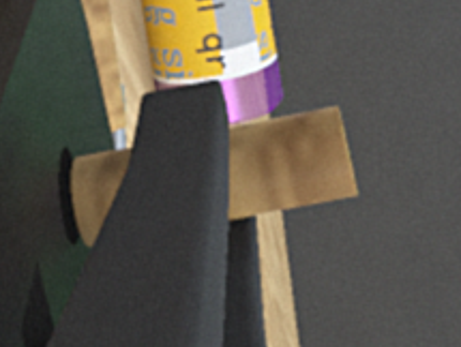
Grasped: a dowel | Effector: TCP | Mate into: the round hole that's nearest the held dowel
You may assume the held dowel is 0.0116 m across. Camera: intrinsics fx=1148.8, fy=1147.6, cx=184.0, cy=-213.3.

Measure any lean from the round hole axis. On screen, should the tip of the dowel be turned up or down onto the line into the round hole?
up
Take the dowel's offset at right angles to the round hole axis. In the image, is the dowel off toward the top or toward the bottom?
Bottom
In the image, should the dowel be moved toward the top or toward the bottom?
Top
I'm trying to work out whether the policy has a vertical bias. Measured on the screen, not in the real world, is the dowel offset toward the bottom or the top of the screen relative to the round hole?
Bottom
